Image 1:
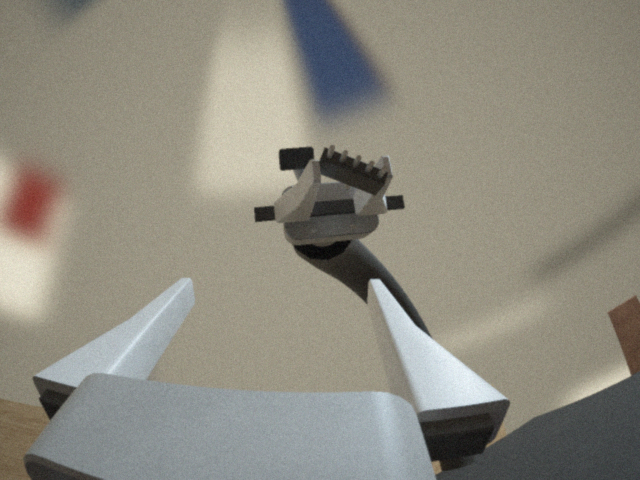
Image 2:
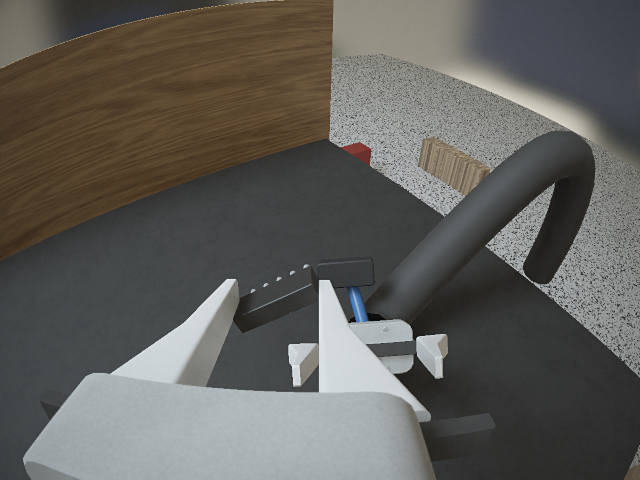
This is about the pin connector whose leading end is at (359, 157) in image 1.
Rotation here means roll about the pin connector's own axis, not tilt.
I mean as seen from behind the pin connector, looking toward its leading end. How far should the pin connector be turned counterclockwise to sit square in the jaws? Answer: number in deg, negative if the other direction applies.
-26

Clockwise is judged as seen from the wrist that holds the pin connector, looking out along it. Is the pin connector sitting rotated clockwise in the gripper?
no

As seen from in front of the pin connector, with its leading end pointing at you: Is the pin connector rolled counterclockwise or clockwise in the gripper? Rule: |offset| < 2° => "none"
clockwise
